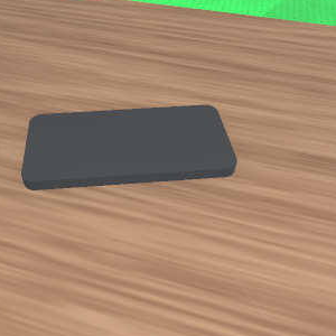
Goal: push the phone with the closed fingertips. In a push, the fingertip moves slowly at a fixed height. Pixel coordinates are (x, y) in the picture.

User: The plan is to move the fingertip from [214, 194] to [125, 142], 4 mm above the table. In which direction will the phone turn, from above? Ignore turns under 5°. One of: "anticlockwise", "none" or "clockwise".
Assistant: anticlockwise
